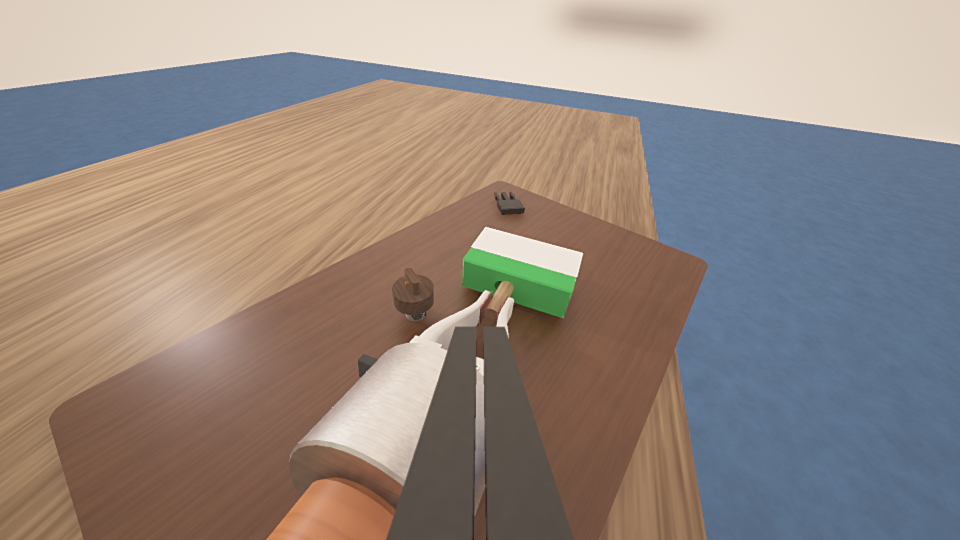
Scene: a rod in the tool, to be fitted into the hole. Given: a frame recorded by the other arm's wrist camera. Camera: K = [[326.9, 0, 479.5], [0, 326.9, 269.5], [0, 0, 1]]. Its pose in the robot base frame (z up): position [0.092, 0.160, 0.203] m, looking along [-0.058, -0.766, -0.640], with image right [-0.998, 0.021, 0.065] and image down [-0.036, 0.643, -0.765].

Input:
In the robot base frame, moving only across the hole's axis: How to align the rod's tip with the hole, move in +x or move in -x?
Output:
+x
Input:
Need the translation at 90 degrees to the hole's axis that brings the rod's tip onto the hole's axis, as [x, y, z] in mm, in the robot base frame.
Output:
[4.3, -1.8, -2.6]
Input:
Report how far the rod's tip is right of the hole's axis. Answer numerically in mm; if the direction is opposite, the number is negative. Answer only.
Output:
3.9
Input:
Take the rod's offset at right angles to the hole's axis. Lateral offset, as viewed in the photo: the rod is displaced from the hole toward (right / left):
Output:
Right
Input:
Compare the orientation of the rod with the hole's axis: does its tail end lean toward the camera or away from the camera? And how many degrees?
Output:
5° toward
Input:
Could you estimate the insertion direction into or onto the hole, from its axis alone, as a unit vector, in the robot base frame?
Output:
[-0.39, -0.92, 0.00]
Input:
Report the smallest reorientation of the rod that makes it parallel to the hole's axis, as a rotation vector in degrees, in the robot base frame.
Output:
[-5, 2, 0]
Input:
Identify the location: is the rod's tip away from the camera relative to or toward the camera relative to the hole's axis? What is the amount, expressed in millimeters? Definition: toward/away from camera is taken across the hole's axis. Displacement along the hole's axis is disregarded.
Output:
3.6 mm toward
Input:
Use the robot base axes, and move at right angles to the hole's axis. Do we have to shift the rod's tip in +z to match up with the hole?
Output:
No
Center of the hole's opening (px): (501, 287)
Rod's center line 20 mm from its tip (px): (499, 300)
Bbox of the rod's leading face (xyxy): [499, 281, 513, 292]
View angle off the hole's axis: 44°
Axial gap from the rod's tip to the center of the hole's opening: 1.1 mm
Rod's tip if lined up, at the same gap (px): (501, 287)
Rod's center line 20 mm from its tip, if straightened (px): (499, 302)
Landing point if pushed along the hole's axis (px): (507, 286)
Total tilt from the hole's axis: 5°
